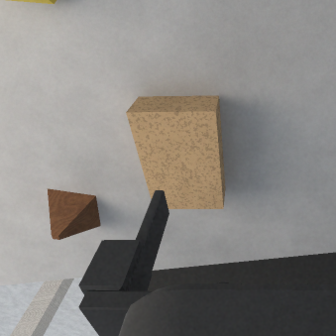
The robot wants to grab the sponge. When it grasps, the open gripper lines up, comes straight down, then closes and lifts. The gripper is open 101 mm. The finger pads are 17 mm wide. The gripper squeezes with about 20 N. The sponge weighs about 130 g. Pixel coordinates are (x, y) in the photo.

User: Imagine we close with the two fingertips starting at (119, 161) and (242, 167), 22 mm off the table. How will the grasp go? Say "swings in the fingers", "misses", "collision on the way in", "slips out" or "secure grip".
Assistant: secure grip
